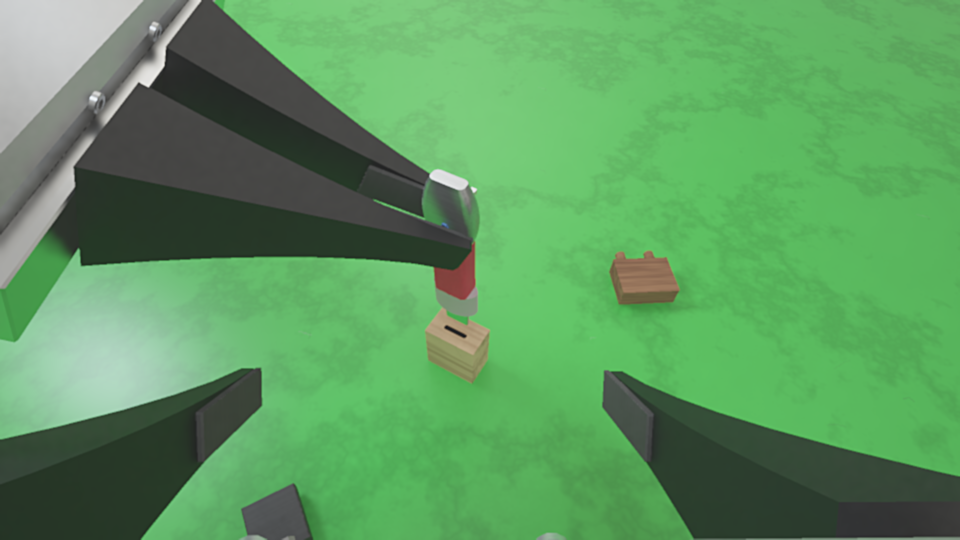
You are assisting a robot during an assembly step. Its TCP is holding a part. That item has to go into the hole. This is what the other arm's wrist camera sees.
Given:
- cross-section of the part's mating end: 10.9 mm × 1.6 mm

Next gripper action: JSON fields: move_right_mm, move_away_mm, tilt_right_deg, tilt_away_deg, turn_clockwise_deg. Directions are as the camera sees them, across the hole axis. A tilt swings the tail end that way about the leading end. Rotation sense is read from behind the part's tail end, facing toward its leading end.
{"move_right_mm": -1.1, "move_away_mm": 4.5, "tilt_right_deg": 2, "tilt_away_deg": 1, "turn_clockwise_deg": 0}

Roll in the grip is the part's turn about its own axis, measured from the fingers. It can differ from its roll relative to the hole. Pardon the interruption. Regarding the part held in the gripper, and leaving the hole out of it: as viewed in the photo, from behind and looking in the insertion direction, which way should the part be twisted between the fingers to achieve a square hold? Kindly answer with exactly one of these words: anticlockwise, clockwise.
anticlockwise

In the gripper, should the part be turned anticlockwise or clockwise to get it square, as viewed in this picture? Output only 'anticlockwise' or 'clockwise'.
anticlockwise

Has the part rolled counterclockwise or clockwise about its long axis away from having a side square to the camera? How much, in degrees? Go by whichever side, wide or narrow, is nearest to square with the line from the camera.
Clockwise, 35°
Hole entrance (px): (455, 331)
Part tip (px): (457, 319)
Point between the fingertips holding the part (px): (465, 234)
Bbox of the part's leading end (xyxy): [447, 313, 468, 325]
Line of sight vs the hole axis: 33°
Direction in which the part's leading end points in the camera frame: [0.00, 0.62, 0.79]
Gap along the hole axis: 17 mm
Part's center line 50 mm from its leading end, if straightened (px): (456, 239)
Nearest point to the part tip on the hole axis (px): (455, 310)
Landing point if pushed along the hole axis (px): (457, 340)
